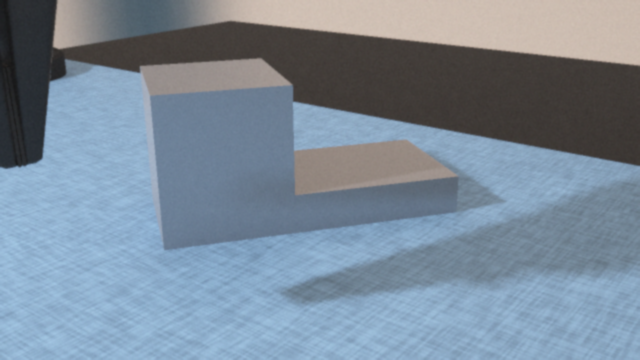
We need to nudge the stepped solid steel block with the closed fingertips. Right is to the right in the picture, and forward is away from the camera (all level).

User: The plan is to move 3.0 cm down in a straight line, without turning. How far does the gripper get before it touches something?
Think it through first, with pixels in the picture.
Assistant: Path of the gripper's tip: (17, 162) to (32, 255)
Height above the table: 6.3 cm to 3.3 cm
Nothing is in the way.
Answer: All the way
